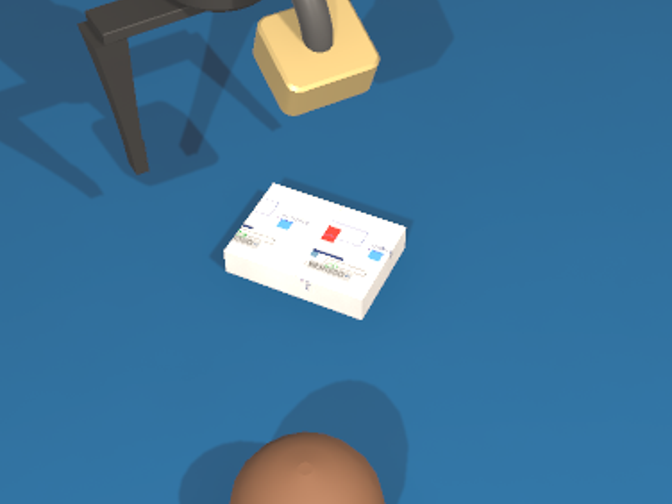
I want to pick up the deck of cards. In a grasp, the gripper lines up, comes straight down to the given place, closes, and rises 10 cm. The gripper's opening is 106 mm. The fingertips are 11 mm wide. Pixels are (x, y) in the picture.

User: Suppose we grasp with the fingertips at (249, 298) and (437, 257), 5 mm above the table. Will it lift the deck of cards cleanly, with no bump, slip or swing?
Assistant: No
